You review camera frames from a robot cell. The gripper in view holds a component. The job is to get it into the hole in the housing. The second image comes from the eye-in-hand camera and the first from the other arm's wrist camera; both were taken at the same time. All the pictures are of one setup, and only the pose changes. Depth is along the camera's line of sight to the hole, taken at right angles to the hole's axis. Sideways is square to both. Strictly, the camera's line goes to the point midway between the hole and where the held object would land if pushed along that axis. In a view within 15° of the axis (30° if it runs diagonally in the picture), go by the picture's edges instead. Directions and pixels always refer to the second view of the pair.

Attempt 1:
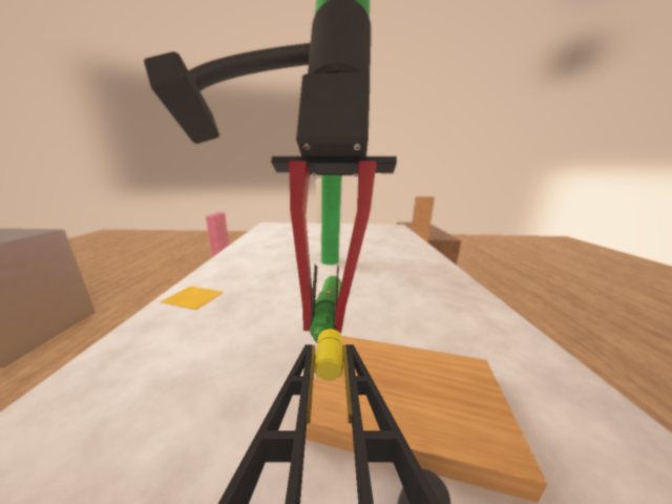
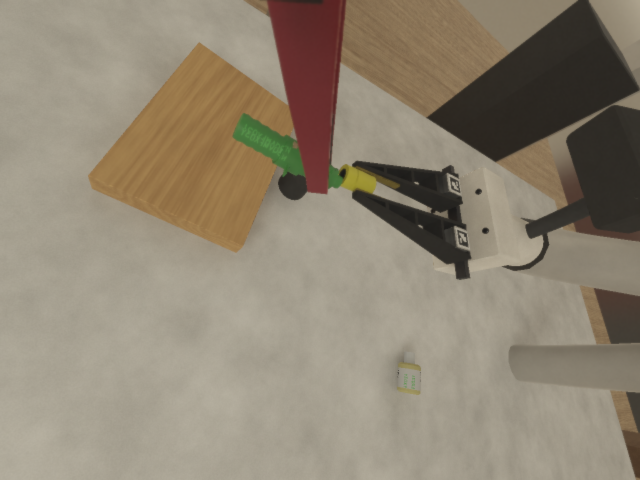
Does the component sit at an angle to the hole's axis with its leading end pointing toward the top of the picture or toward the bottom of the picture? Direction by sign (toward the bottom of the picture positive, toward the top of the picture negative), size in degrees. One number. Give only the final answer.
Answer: 5.7
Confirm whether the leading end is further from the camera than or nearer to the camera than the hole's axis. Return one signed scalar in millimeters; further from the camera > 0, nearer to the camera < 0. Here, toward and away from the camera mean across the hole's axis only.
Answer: -3
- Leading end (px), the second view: x=338, y=183
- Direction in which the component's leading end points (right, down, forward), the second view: [0.81, 0.35, 0.47]

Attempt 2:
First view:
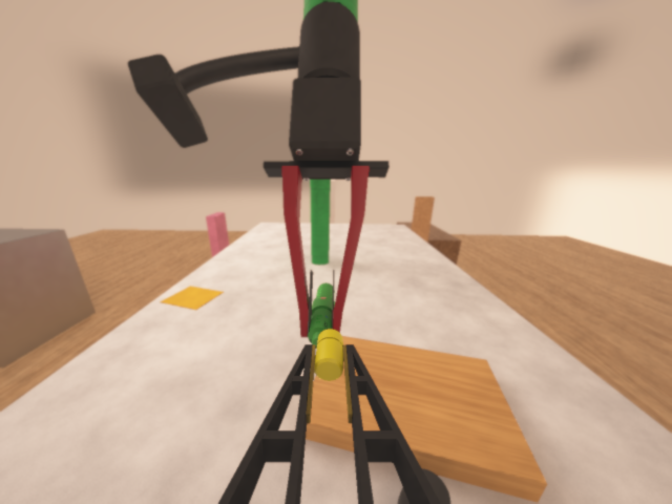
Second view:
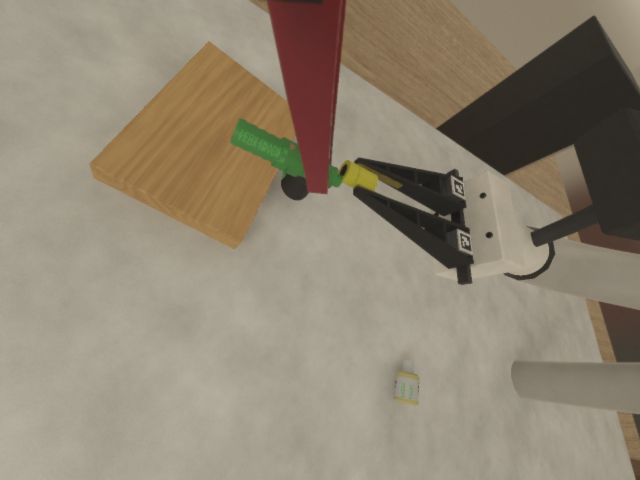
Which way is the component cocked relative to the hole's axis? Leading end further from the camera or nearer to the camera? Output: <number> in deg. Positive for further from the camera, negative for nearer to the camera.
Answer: -0.1
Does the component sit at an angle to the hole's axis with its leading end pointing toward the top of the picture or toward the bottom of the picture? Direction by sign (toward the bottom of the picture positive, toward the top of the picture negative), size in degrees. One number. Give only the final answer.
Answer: 0.1
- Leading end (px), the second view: x=339, y=181
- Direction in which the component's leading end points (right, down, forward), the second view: [0.84, 0.31, 0.44]

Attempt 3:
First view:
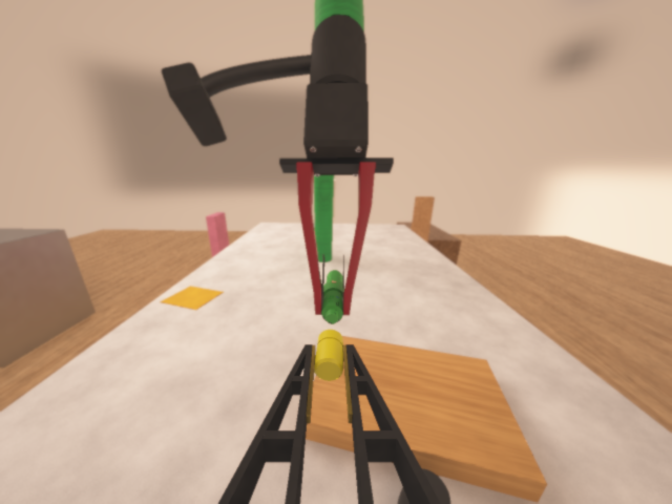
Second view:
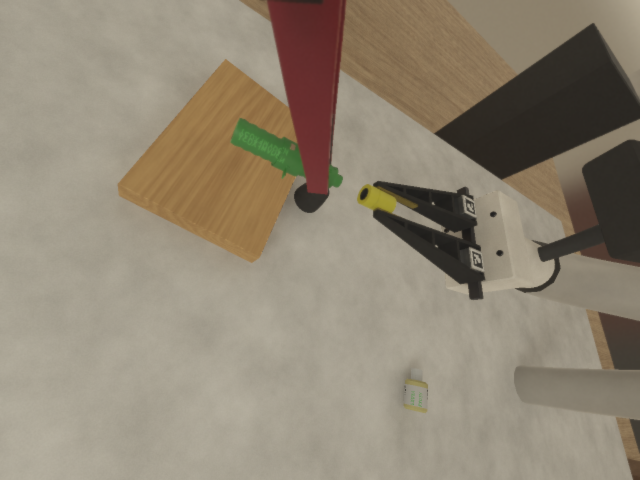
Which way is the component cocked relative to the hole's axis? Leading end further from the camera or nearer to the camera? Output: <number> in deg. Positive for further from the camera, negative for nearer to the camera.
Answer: 0.0
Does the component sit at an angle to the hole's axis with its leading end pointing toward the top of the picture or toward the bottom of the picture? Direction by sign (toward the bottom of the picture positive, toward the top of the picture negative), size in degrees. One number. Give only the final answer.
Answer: 0.0
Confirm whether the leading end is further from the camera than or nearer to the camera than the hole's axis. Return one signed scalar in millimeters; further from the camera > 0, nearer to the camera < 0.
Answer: 0
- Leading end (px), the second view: x=339, y=181
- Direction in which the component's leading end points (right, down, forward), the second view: [0.84, 0.31, 0.44]

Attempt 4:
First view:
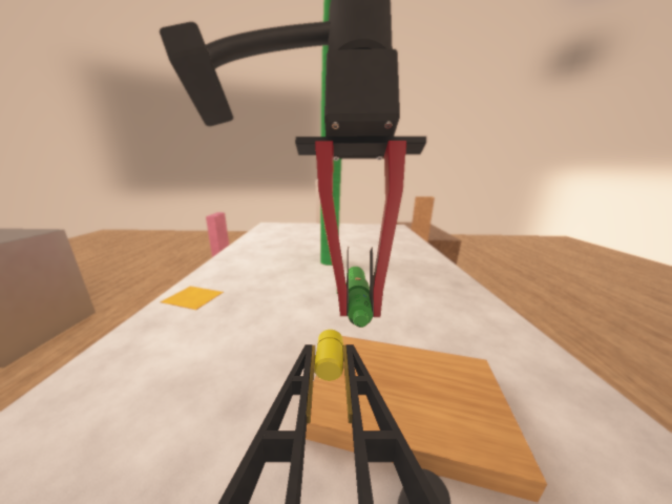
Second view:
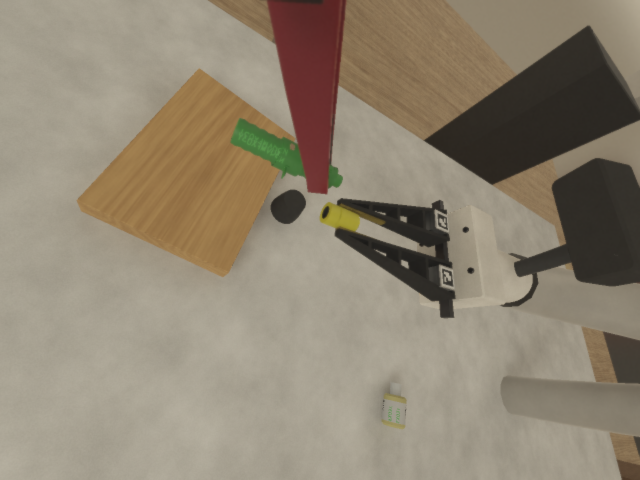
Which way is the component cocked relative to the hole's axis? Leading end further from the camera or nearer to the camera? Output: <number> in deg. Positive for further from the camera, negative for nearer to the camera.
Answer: -0.5
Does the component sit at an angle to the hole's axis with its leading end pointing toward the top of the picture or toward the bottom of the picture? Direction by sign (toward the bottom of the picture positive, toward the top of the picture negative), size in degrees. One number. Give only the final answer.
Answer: 0.0
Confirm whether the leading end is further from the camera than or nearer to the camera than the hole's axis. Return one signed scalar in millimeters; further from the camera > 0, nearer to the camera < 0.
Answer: 0
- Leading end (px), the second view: x=339, y=181
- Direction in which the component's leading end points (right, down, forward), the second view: [0.85, 0.31, 0.43]

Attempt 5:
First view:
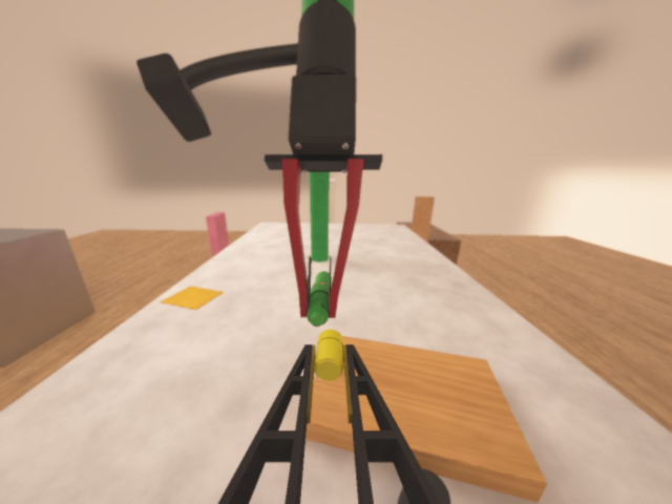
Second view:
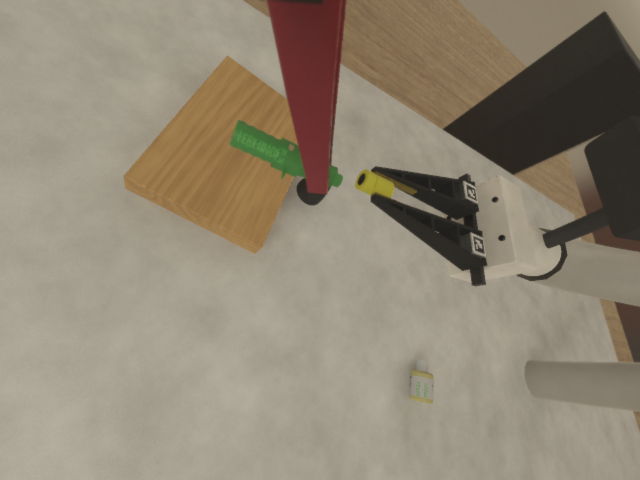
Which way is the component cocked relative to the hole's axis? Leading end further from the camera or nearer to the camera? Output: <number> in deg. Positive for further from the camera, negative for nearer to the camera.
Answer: 0.0
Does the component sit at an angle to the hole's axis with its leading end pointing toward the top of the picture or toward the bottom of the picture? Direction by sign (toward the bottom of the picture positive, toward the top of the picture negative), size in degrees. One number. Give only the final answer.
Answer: 0.0
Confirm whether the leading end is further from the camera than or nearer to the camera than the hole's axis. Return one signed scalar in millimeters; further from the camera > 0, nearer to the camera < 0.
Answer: -6
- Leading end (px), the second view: x=339, y=181
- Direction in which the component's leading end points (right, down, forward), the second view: [0.86, 0.30, 0.41]

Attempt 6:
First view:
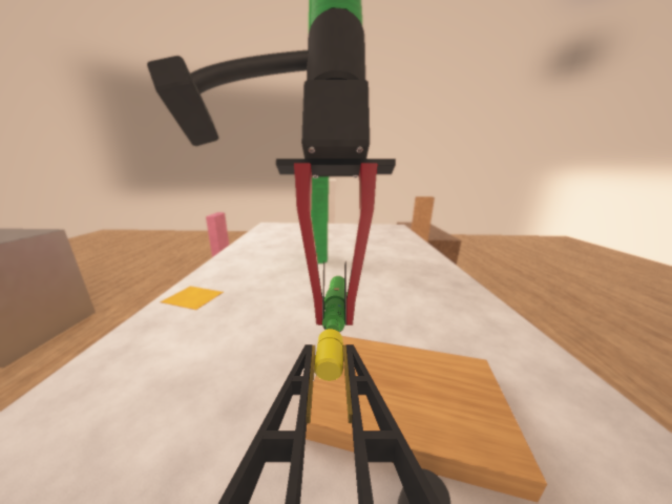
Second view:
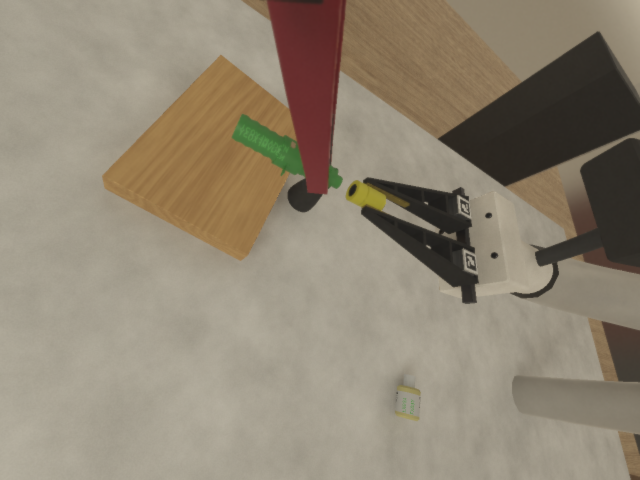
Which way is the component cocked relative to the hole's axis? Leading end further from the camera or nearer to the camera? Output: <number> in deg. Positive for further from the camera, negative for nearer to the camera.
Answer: -1.4
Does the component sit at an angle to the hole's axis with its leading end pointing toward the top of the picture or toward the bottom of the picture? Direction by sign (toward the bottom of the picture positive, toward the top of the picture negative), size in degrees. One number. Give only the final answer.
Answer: 1.5
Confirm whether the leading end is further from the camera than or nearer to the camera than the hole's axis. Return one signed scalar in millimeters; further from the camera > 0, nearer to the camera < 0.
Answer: 1
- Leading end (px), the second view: x=339, y=183
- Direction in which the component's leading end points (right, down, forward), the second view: [0.83, 0.37, 0.42]
